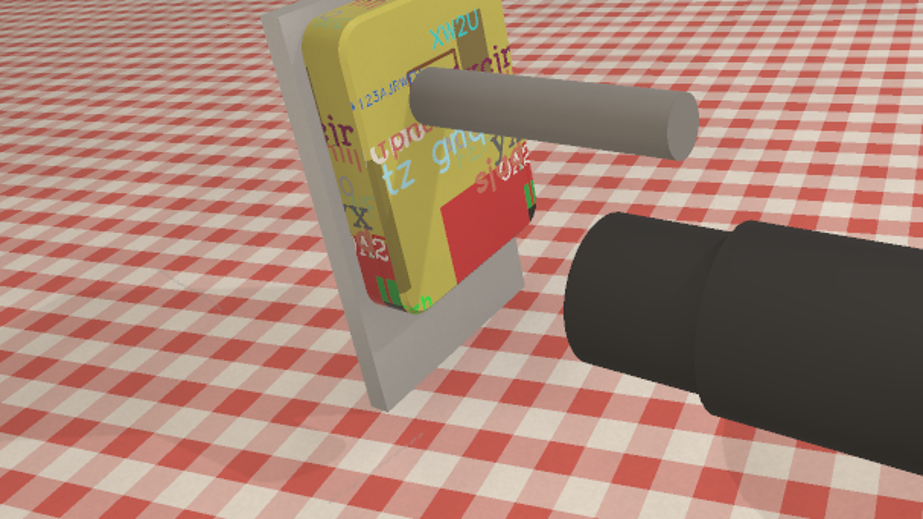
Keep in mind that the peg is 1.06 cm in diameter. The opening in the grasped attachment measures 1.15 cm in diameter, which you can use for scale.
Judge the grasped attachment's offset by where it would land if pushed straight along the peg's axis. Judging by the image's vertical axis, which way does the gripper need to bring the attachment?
Up

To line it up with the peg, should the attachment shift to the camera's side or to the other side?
the other side
